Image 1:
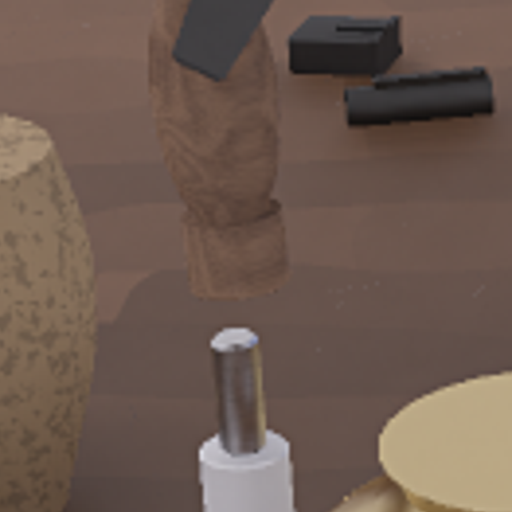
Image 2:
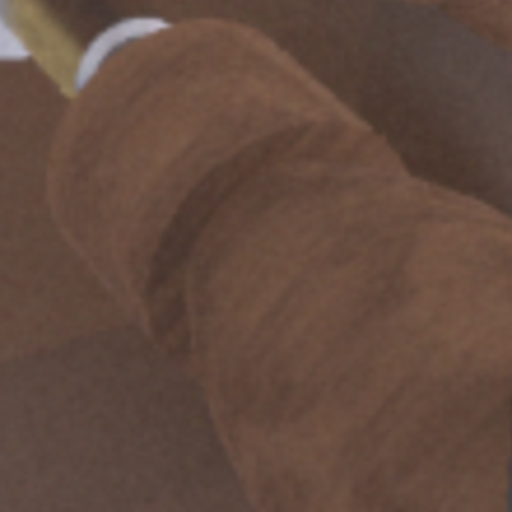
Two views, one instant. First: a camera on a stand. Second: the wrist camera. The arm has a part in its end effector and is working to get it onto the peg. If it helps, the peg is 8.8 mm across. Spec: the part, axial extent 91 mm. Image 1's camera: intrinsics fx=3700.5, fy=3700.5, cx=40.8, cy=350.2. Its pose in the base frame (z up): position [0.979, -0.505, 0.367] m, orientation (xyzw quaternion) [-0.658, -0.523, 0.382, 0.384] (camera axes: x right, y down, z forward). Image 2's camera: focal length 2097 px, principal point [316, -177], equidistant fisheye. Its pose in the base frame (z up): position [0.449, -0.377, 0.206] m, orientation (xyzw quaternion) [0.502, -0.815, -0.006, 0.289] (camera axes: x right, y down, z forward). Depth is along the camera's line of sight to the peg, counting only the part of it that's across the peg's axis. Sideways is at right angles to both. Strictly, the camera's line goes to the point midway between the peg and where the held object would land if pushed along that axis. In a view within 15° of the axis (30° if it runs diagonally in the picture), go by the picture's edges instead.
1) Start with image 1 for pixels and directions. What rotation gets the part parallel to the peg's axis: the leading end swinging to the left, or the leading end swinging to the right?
Left

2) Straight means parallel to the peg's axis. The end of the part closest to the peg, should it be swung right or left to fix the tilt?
It should be swung left.

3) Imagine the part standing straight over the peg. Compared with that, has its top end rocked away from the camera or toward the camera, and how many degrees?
Away from the camera, 6 degrees.

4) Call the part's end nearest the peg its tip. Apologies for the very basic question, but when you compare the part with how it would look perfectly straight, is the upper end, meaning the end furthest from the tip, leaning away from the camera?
Yes

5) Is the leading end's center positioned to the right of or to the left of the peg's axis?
Right

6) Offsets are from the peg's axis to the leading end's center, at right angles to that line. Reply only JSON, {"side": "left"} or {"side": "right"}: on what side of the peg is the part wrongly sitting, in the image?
{"side": "right"}

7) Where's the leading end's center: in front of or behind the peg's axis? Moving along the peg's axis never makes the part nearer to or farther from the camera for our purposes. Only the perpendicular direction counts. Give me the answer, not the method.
In front

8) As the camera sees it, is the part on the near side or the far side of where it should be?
the near side
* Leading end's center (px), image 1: [240, 284]
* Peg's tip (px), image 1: [234, 336]
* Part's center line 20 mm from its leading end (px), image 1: [226, 179]
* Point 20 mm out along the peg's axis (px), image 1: [225, 236]
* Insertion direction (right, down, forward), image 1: [0.10, 0.91, 0.41]
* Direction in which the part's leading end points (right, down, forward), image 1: [0.15, 0.94, 0.32]
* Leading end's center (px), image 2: [173, 144]
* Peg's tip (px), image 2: [139, 81]
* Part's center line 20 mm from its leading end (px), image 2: [338, 311]
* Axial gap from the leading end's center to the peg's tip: 10.8 mm
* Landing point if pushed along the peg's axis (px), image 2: [109, 77]
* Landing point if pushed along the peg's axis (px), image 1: [245, 338]

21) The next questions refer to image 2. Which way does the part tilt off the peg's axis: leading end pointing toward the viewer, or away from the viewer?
Toward

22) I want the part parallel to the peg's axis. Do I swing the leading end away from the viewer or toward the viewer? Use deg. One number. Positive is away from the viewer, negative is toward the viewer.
6
